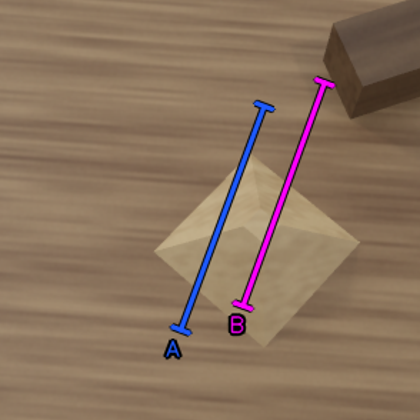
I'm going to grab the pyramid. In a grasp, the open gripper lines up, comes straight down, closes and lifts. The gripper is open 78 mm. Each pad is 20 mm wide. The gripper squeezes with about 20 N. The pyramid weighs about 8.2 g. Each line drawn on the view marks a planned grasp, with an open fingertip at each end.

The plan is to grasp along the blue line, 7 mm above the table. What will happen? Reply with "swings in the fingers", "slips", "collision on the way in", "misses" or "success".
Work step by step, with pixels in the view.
Open fingertips: [180, 329] and [264, 106]
Way in: clear.
The fingers overlap it by 10 mm from their tips.
They meet a corner or a slope.
That's too steep for friction to hold.
Answer: slips
